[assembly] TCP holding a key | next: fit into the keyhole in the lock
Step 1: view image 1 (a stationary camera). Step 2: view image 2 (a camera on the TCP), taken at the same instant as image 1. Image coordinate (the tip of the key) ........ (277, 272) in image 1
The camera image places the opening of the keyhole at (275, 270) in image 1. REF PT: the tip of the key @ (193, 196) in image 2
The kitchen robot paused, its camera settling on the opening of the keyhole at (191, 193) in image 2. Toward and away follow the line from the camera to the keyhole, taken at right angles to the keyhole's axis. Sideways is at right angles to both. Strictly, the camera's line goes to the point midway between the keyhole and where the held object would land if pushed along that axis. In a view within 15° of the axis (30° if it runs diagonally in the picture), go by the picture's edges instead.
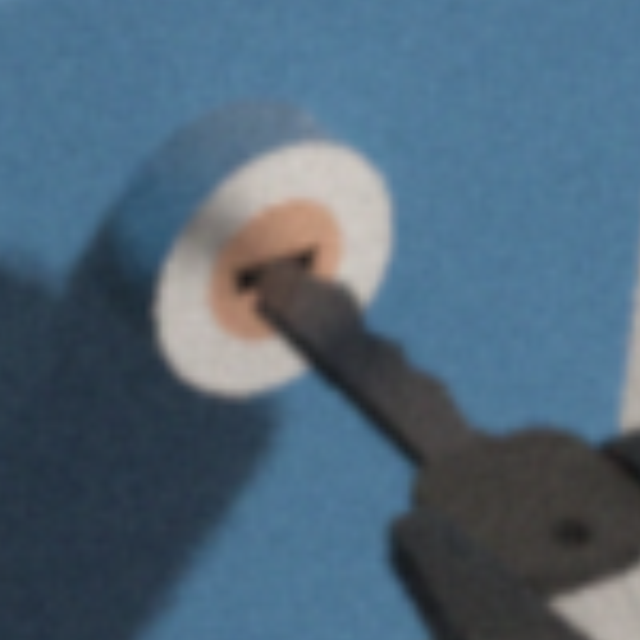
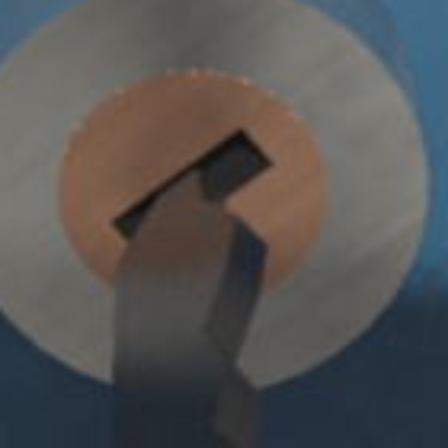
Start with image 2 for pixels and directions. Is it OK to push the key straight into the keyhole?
No. Tilt the key's back end 2.2 deg towards the camera, pivoting on its leading end. Then push it straight in.
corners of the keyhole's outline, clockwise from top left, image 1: (234, 269), (318, 243), (316, 271), (232, 297)
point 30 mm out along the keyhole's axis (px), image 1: (460, 429)
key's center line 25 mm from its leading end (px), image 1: (426, 414)
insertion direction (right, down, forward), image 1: [-0.51, -0.57, 0.65]
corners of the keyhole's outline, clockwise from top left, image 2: (108, 221), (241, 126), (275, 164), (143, 258)
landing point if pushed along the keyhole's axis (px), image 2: (193, 194)
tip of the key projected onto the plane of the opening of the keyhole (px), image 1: (276, 271)

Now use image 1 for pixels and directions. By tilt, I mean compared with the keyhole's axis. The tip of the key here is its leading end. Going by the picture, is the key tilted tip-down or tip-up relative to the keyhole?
tip-up

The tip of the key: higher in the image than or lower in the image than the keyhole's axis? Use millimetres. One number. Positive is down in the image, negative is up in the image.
0

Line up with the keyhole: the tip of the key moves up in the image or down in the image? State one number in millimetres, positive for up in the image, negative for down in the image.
0

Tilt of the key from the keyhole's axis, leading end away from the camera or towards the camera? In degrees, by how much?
1.3 deg towards
